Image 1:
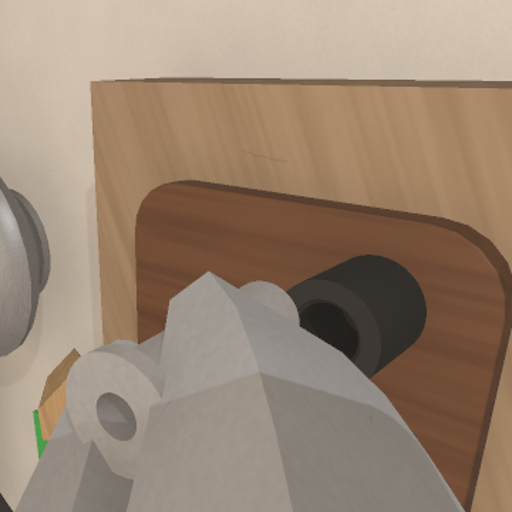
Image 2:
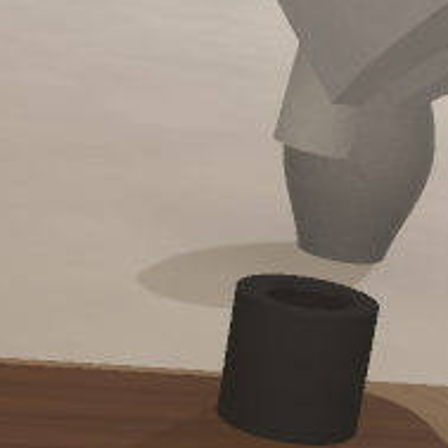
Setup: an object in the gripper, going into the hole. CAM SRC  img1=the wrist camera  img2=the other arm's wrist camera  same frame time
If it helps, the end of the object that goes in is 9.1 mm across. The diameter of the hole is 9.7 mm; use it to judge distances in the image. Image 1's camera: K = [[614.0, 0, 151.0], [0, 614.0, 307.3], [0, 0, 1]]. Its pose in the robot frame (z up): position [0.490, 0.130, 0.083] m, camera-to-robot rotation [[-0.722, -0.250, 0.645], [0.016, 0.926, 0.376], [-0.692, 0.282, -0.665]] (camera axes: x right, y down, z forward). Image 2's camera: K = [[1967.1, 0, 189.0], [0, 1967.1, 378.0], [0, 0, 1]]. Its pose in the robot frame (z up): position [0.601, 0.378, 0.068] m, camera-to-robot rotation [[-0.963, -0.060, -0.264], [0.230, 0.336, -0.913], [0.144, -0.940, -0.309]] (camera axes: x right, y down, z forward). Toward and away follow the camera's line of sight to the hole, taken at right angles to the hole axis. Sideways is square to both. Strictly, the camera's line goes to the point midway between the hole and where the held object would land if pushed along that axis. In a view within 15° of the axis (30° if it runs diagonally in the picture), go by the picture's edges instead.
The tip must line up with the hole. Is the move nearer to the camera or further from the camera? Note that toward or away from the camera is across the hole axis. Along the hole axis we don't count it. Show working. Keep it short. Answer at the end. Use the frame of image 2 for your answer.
Image 2: tip at (310, 146), hole at (307, 295)
Image 1: tip at (264, 317), hole at (324, 336)
Let g be the gap along the axis, d the offset away from image 2's camera, and s the offset to the right in image 2
s ≈ -2.6 mm
In image 2 it looks 17.3 mm out along the axis: 0.97 g + 0.26 d = 17.3
In image 1 it looks 4.6 mm out along the axis: 0.58 g - 0.73 d - 0.36 s = 4.6
Solving: g = 15.8 mm, d = 7.5 mm
So: nearer
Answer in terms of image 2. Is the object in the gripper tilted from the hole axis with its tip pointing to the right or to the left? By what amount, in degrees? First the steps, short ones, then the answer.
Tip at (310, 146)
10 mm back along its center line: (333, 64)
If it were straight, that would be at (324, 63)
The difference has a component of 9.3 px to the right
At about 8.57 px/mm, that's 9.3 / 8.57 = 1.1 mm
Its rear end leans asin(1.1 / 10) = 6° that way, so its tip points to the left
So: 6° left
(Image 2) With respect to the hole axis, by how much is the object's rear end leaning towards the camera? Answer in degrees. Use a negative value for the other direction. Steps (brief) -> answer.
If it were straight, the object would be seen about 79° from end-on
It's seen about 82° from end-on
Its rear end leans 82 - 79 = 3° further from the camera, so its tip points nearer to the camera
So: -3
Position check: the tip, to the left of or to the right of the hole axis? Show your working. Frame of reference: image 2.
Tip at (310, 146), hole at (307, 295)
Gap along the axis ≈ 15.9 mm
Pushed straight in, it lands at (288, 275)
Its miss has a component of 21.9 px to the left
Scale that way ≈ 8.42 px/mm
Offset = 21.9 / 8.42 = 2.6 mm
So: left
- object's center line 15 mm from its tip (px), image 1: (196, 362)
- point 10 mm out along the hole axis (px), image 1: (286, 359)
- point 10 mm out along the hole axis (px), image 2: (321, 212)
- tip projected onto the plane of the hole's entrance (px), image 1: (329, 283)
